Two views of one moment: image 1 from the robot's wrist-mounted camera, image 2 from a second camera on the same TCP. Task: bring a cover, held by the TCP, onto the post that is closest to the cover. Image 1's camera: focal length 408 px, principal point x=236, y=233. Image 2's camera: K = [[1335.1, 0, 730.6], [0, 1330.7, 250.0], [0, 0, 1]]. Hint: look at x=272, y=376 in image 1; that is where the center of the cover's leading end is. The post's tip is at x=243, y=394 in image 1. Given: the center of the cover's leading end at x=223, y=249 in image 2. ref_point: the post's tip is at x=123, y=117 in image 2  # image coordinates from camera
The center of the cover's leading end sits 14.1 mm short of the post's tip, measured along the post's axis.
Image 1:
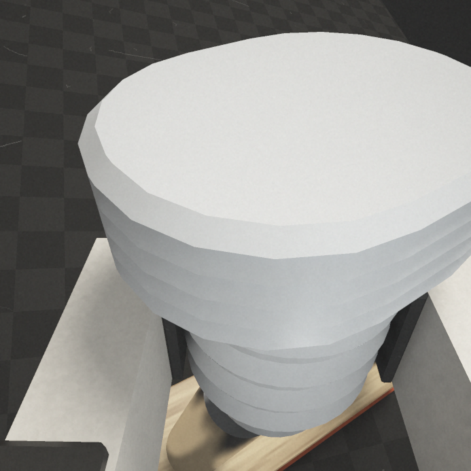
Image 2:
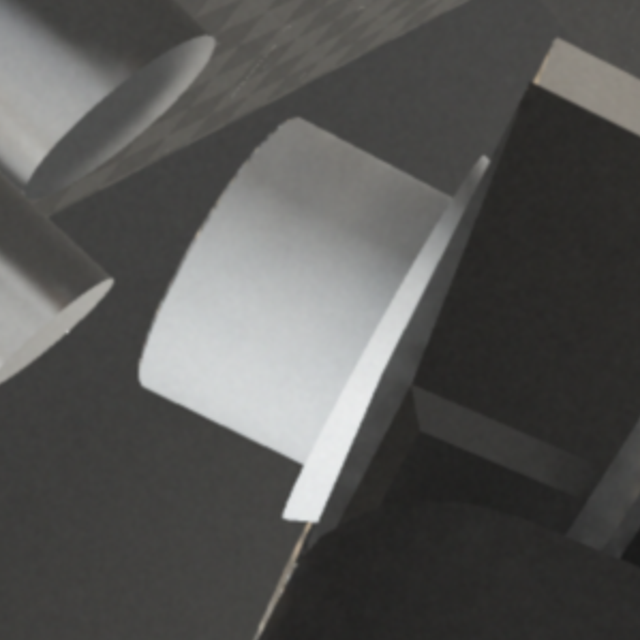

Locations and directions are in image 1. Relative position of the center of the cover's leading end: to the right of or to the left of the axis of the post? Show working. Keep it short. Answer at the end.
Leading end at x=272, y=376, post at x=243, y=394
Gap along the axis ≈ 14.1 mm
Pushed straight on, it lands at x=253, y=395
Its miss has a component of 10.8 px right
Scale that way ≈ 3.64 px/mm
Offset = 10.8 / 3.64 = 3.0 mm
So: right
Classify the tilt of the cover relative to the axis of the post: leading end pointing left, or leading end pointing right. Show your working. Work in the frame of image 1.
Leading end at x=272, y=376
50 mm back along its center line: x=292, y=219
If it were straight, that would be at x=391, y=257
The difference has a component of 86.2 px left
At about 6.11 px/mm, that's 86.2 / 6.11 = 14.1 mm
Its rear end leans asin(14.1 / 50) = 16° that way, so its leading end points right
So: right
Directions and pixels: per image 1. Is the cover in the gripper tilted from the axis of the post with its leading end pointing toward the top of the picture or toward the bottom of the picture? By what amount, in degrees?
down, 7°
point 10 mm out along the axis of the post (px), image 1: x=255, y=381
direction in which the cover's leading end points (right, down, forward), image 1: [0.00, 0.72, 0.69]
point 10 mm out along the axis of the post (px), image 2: x=207, y=198
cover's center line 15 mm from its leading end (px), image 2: x=372, y=325
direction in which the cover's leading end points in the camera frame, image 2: [-0.87, -0.47, -0.14]
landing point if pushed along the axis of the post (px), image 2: x=106, y=137
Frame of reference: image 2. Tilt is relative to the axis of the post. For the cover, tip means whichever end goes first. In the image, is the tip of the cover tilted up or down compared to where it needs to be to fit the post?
down
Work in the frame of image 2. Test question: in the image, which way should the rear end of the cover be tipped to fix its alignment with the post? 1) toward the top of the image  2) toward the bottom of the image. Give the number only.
2
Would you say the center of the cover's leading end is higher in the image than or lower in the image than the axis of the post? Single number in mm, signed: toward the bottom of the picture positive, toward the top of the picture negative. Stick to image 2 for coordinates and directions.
+2.3
